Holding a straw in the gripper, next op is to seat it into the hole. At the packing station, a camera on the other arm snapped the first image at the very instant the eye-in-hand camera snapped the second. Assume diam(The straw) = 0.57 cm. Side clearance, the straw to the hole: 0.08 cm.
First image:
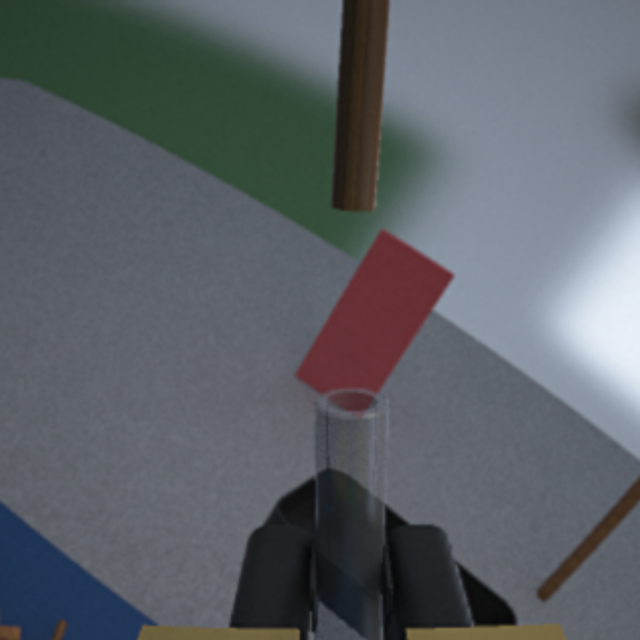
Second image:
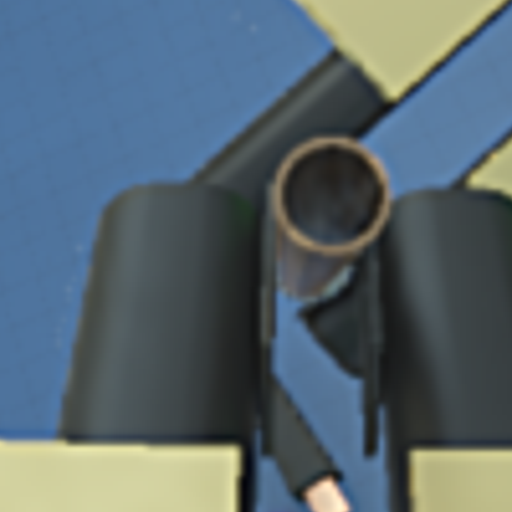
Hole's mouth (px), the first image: [351, 401]
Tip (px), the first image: [352, 207]
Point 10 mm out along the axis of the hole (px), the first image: [352, 334]
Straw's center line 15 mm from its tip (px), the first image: [360, 94]
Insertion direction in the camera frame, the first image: [0.00, 0.87, 0.50]
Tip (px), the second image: [306, 269]
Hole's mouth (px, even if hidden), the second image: [308, 256]
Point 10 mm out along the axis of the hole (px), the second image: [307, 260]
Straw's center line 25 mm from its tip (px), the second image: [311, 256]
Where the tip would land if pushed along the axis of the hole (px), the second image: [310, 256]
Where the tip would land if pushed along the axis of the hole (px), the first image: [351, 401]

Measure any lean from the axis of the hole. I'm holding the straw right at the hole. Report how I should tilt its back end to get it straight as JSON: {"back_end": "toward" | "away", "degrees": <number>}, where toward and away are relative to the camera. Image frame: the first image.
{"back_end": "away", "degrees": 5}

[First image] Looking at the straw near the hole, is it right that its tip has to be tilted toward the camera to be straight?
Yes

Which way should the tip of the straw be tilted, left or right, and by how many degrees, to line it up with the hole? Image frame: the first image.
Right, 3 degrees

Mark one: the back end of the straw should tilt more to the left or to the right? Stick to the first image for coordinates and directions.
left

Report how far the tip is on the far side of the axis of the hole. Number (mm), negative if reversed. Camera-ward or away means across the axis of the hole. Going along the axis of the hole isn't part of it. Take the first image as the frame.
-0.2

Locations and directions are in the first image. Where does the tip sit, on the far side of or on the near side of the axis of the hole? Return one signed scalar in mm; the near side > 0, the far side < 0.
0.2

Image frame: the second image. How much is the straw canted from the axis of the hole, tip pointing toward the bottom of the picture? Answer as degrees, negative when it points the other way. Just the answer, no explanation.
6
